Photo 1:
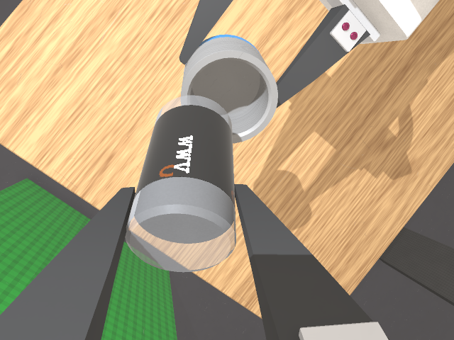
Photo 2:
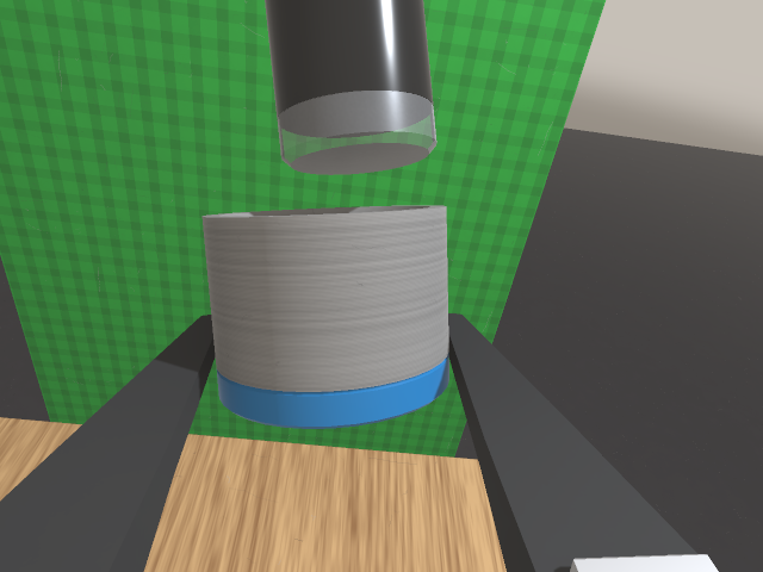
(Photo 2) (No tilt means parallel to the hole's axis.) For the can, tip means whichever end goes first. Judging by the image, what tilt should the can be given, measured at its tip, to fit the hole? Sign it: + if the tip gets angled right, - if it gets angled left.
-3°

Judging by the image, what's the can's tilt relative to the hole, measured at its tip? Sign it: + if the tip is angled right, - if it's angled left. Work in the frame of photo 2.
3°

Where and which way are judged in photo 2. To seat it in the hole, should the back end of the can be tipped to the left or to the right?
right

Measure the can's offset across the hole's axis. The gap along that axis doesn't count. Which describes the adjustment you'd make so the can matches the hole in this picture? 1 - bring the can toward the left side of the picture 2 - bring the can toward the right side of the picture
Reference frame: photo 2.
1

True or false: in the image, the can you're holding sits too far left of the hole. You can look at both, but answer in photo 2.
False

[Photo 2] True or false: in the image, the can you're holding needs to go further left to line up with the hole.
True

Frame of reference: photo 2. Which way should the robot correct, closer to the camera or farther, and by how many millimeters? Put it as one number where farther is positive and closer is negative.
-19.2 mm

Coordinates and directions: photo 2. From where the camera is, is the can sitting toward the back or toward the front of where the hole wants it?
back

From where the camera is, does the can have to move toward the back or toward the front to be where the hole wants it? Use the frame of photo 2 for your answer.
front

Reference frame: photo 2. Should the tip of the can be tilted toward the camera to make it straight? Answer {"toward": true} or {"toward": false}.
{"toward": false}
